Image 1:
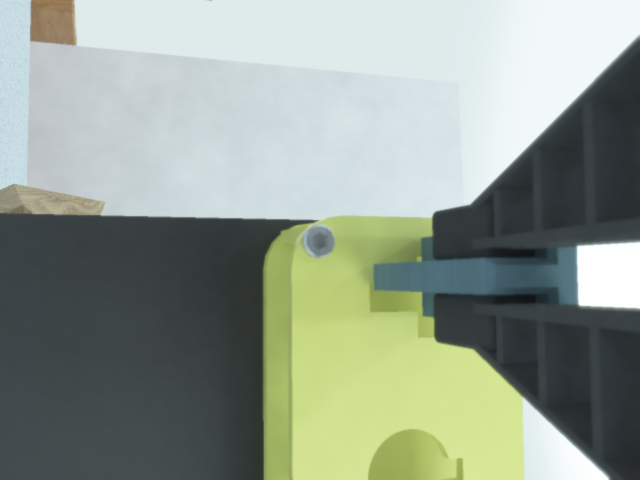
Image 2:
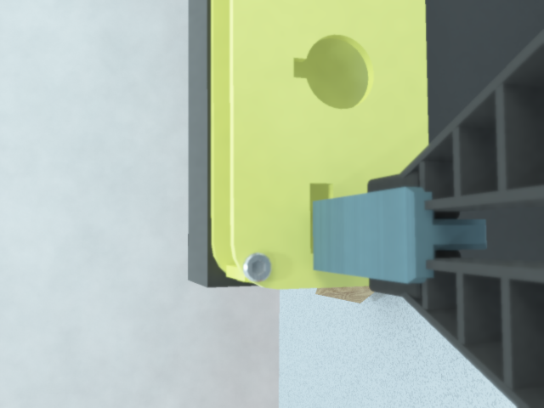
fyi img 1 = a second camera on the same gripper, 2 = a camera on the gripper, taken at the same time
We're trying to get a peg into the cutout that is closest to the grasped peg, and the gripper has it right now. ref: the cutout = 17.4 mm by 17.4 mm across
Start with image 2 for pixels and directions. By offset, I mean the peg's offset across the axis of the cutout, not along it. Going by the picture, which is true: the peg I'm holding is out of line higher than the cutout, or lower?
lower
